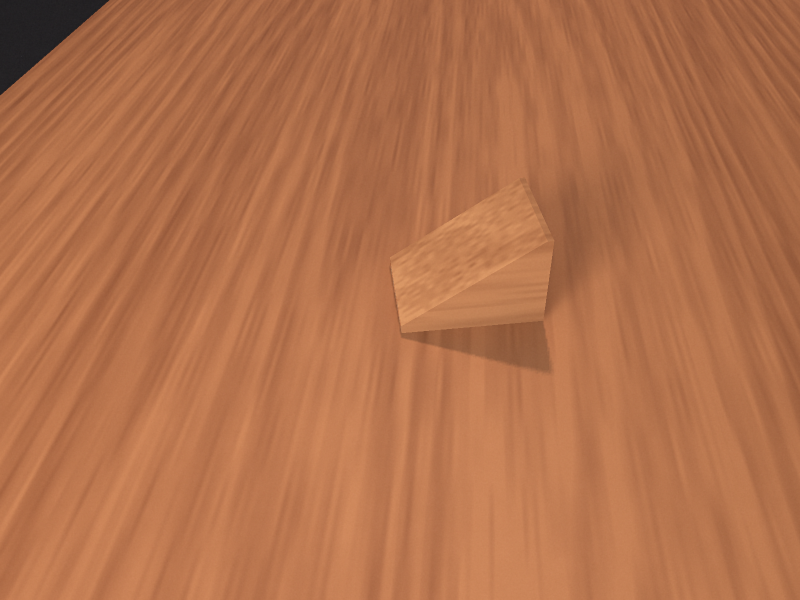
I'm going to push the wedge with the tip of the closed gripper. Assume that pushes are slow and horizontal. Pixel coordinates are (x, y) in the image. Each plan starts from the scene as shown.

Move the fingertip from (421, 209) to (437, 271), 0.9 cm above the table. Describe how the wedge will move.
It slides, and turns counterclockwise by about 45° (seen from above).

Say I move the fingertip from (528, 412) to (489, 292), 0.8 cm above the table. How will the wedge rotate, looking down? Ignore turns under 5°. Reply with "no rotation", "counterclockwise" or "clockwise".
no rotation

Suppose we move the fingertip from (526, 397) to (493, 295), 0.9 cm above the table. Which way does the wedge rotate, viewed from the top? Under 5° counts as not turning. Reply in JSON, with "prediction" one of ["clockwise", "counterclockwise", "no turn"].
{"prediction": "no turn"}
